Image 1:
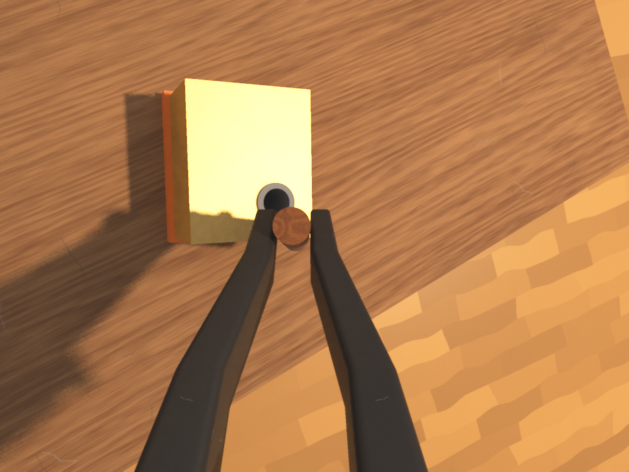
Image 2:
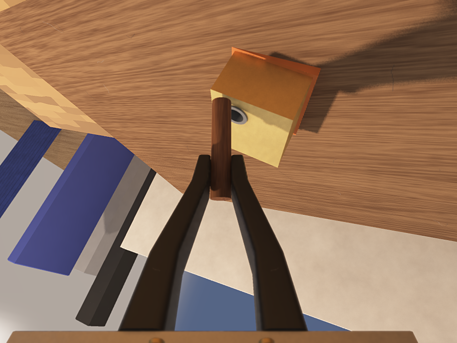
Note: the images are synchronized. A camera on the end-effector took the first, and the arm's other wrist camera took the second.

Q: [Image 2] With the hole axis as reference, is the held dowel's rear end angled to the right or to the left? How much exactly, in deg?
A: Right, 27°

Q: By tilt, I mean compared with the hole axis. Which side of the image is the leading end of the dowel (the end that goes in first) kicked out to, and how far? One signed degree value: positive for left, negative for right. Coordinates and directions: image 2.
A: 27°

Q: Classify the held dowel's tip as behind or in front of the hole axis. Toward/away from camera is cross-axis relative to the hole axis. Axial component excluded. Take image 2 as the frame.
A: In front

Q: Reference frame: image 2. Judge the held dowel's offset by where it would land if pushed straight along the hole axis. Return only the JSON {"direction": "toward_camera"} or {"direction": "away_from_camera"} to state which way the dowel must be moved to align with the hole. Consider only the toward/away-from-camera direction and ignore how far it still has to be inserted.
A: {"direction": "away_from_camera"}

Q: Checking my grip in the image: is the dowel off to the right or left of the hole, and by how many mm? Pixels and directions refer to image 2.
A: Left, 13.4 mm

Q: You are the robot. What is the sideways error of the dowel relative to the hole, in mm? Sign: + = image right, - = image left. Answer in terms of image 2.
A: -13.4 mm

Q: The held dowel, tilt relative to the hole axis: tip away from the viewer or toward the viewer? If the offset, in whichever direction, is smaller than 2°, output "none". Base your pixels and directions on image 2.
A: none
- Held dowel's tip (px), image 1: [296, 237]
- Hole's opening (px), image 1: [276, 202]
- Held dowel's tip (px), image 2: [221, 102]
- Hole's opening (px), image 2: [234, 115]
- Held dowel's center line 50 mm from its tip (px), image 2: [221, 170]
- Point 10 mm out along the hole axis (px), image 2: [229, 125]
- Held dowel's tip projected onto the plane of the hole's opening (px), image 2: [224, 97]
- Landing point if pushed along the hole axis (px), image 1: [292, 236]

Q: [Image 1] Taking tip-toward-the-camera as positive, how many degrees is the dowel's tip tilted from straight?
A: -26 degrees

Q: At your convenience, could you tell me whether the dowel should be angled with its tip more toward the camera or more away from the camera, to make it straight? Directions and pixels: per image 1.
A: Toward

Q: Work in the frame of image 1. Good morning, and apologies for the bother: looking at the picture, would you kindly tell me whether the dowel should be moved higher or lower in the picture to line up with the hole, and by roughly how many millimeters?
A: Higher, by 16.4 mm
